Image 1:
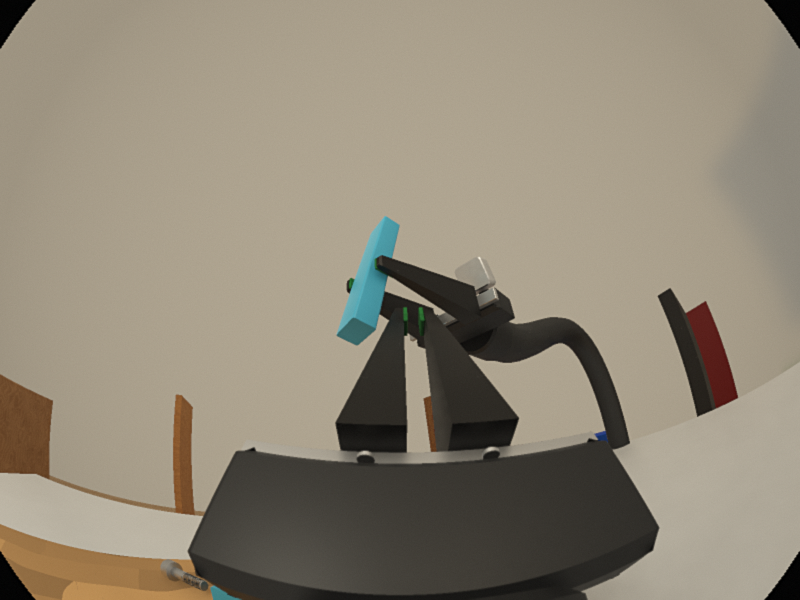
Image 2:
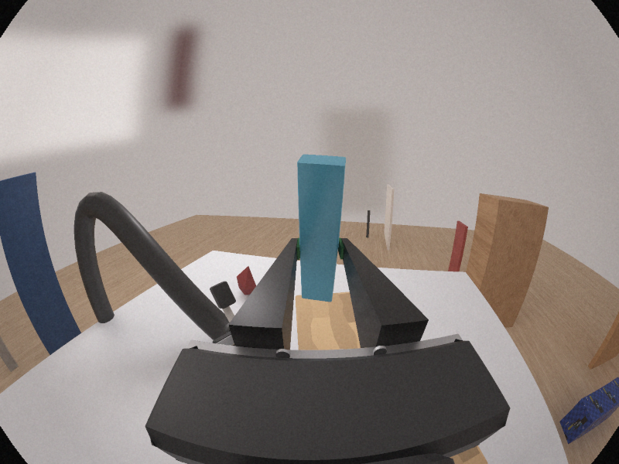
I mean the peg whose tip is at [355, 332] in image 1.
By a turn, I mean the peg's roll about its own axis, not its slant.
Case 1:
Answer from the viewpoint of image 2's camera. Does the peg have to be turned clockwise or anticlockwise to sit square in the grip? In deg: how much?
anticlockwise, 10°
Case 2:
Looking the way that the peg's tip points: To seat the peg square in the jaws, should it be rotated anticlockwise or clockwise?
anticlockwise
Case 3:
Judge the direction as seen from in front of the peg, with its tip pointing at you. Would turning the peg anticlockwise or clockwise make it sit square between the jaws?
clockwise
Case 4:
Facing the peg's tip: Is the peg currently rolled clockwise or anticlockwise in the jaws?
anticlockwise
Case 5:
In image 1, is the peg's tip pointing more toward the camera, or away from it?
toward
